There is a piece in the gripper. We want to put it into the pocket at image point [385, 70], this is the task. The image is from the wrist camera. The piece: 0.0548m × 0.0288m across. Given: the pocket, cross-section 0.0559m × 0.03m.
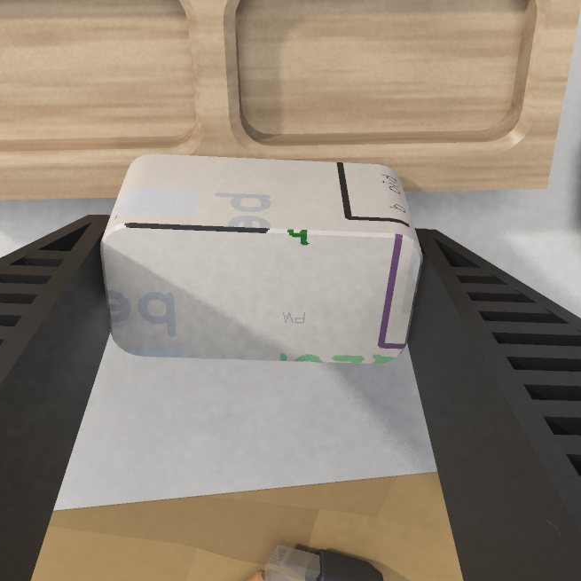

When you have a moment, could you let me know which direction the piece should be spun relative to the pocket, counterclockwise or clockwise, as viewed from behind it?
Counterclockwise

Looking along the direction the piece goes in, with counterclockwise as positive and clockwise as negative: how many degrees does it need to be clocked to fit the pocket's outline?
4°

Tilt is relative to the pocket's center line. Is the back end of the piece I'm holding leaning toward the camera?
No.

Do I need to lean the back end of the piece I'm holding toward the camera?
Yes.

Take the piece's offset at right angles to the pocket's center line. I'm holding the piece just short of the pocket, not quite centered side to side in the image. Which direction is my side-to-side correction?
Rightward.

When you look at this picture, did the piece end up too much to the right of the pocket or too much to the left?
left

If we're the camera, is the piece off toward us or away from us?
away from us
